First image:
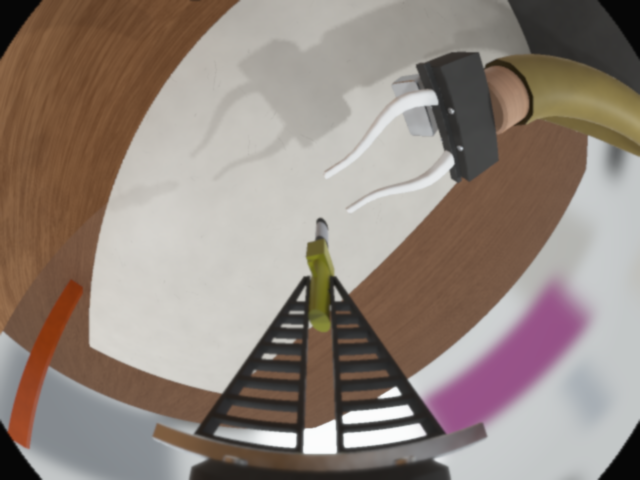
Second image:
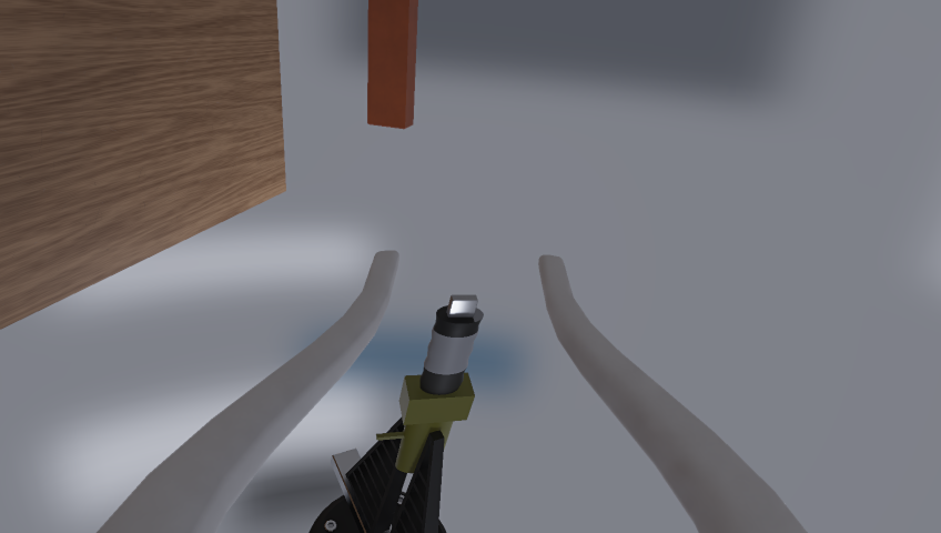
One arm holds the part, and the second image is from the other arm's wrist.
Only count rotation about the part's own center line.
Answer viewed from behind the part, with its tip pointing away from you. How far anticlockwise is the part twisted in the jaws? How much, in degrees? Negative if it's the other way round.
+16
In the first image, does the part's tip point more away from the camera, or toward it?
away
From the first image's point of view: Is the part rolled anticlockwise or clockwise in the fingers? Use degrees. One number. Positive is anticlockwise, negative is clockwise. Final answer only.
+16
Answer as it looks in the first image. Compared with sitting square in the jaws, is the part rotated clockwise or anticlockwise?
anticlockwise
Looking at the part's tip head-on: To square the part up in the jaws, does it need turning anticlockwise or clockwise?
anticlockwise
